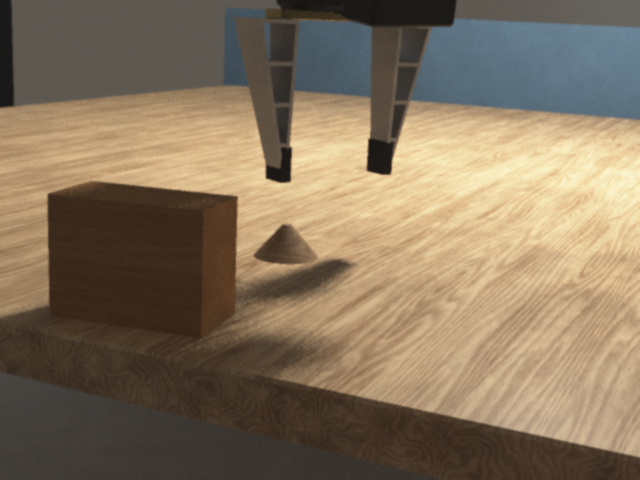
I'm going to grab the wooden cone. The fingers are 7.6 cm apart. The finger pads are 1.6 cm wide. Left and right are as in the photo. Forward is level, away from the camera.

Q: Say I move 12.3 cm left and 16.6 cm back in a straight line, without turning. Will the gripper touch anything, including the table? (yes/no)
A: yes
